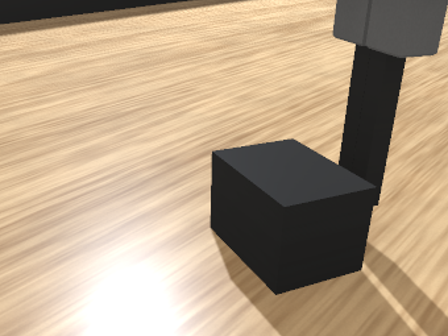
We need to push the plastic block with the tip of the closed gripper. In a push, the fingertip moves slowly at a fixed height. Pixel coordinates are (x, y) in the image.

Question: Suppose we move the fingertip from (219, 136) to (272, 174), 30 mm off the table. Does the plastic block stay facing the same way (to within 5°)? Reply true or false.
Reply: true
